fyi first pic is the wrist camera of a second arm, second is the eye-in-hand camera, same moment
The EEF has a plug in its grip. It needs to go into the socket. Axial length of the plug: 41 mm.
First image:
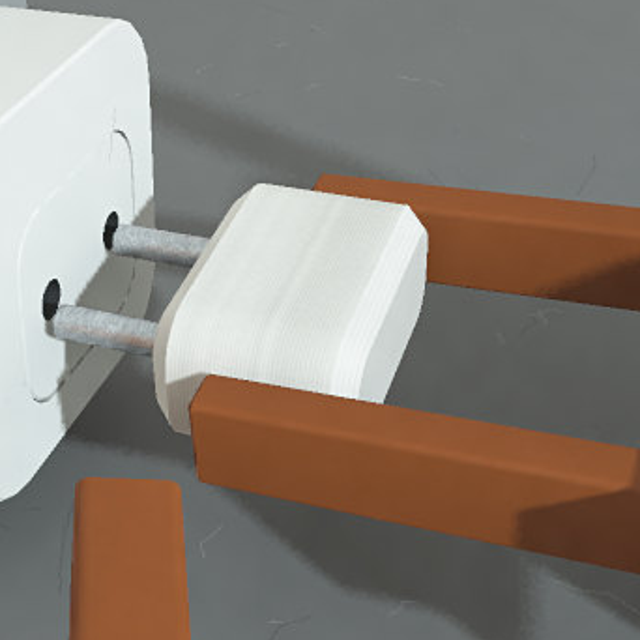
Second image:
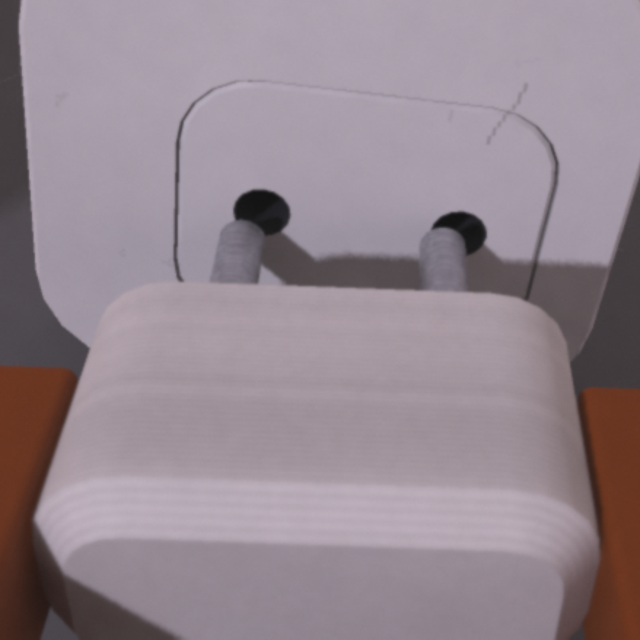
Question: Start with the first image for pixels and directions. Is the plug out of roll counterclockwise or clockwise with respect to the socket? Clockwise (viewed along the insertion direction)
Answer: Counterclockwise

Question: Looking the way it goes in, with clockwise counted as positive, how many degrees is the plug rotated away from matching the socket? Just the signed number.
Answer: -5

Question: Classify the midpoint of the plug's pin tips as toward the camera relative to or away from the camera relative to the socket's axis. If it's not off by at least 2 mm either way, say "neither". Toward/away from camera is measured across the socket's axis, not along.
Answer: neither

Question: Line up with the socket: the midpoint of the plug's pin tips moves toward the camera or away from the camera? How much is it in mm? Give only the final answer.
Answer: Away, 0.8 mm
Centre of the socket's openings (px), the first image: (82, 263)
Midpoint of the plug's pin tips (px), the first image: (88, 277)
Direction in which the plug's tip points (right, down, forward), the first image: [-0.91, -0.17, 0.39]
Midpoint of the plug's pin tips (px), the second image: (342, 239)
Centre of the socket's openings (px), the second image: (360, 223)
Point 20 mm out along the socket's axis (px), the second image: (352, 367)
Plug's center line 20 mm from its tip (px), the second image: (331, 387)
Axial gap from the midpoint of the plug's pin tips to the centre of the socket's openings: 1.5 mm
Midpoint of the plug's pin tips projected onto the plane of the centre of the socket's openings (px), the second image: (343, 230)
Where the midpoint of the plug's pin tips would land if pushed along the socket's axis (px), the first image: (77, 275)

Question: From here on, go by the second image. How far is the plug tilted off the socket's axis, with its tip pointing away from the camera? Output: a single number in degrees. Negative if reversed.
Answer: 0
